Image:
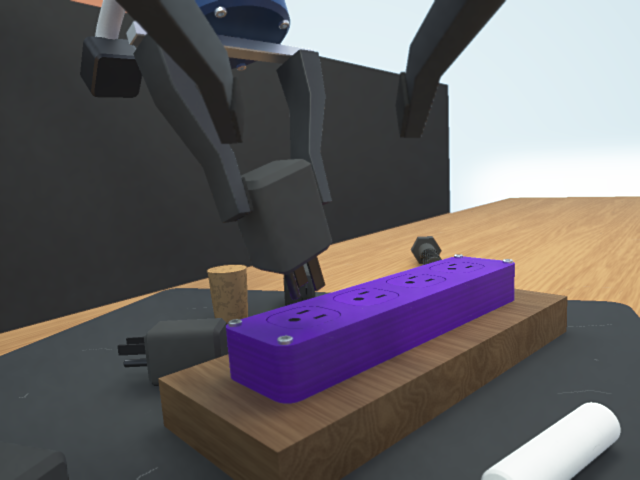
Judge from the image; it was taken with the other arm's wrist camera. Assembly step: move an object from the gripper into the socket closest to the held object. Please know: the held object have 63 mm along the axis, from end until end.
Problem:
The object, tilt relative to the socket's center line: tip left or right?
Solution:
Right

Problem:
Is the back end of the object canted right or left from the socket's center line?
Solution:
Left

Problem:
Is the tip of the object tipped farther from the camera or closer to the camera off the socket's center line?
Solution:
Farther

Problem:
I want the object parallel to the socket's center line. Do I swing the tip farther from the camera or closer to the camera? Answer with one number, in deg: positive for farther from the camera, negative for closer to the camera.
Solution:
-11
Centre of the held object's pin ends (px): (304, 291)
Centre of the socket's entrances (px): (303, 316)
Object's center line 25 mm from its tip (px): (290, 246)
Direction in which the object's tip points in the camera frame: [0.26, 0.90, 0.36]
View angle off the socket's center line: 73 degrees
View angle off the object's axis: 65 degrees
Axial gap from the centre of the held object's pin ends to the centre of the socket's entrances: 12 mm
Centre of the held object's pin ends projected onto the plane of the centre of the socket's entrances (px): (306, 315)
